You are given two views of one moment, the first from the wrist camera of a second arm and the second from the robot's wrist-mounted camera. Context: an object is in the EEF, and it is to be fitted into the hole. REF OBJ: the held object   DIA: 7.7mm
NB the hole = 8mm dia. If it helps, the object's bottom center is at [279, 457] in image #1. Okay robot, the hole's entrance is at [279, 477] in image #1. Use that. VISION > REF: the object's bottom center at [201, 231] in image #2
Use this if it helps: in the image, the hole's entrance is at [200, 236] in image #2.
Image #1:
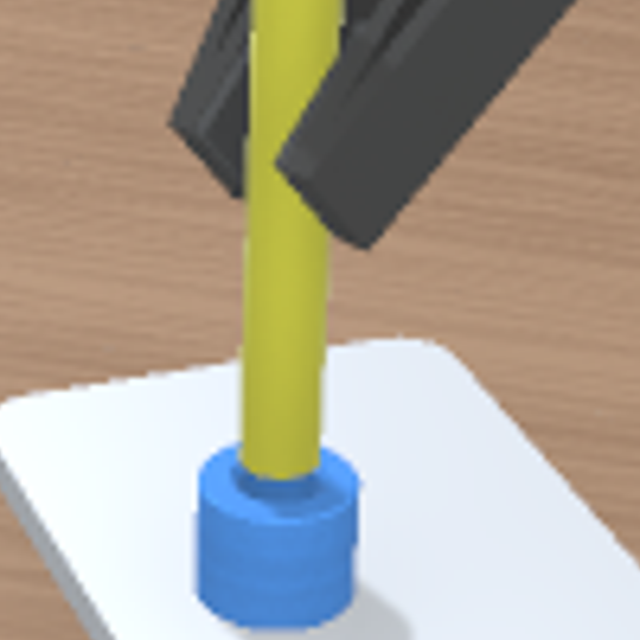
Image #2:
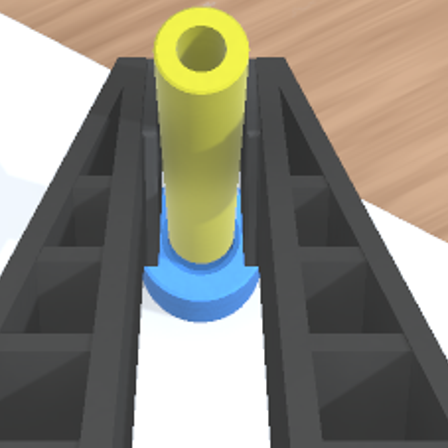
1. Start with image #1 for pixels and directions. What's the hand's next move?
It's lined up and straight, so slide it straight in.
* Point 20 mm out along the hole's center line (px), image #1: [286, 289]
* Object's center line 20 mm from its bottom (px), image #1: [286, 268]
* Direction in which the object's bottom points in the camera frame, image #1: [-0.05, 0.84, 0.54]
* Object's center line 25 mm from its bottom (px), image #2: [201, 163]
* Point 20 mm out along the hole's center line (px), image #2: [200, 185]
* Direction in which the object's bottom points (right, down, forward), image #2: [0.00, 0.40, 0.91]
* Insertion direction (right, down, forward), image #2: [0.00, 0.40, 0.91]
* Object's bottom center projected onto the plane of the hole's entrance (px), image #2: [201, 236]
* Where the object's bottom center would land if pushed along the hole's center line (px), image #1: [278, 477]
